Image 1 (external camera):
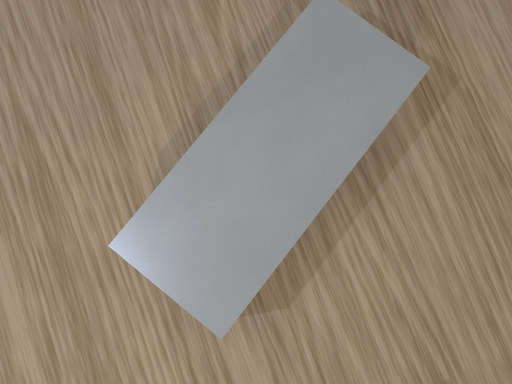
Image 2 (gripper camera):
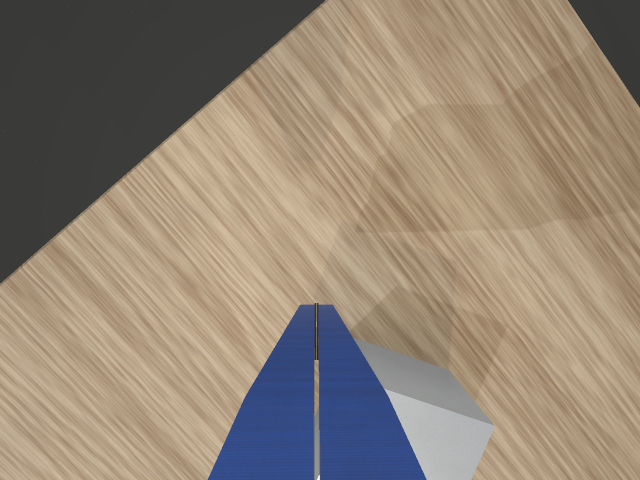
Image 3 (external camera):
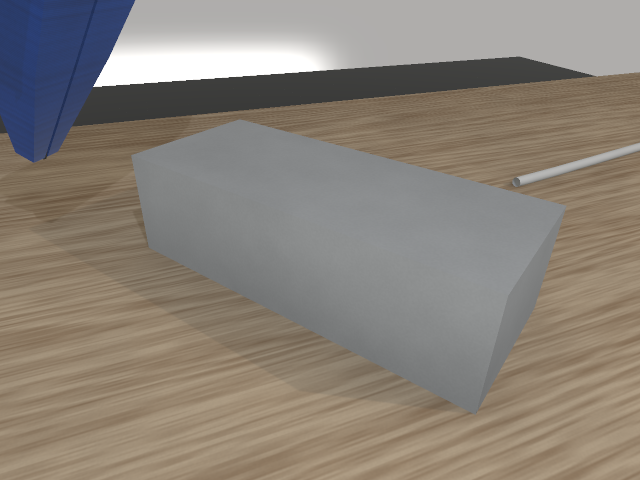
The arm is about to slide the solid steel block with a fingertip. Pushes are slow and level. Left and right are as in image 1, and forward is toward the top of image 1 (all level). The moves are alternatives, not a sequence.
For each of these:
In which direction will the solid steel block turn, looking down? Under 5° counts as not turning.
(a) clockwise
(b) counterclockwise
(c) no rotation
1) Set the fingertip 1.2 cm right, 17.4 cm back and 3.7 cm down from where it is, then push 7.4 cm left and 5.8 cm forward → a
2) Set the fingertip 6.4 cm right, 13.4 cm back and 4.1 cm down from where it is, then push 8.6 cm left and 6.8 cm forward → b
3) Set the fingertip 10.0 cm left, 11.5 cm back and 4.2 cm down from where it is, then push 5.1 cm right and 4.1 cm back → b
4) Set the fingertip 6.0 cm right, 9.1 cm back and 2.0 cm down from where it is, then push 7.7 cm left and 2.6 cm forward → b
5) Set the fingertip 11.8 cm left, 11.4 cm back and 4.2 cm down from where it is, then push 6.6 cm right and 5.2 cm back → b
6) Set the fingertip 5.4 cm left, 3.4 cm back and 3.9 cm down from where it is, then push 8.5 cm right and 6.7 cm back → a
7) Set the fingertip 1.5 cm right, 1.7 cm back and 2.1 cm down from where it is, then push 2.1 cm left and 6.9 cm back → c
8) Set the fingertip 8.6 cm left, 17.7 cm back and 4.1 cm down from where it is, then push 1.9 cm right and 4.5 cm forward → a
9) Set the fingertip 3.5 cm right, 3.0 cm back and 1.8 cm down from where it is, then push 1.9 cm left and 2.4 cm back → c
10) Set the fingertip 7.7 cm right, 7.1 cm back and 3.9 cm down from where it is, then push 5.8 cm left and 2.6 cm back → b
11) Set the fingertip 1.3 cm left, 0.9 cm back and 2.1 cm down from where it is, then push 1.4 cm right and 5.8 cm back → a
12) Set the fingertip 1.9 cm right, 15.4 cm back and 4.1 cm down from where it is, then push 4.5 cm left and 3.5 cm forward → a
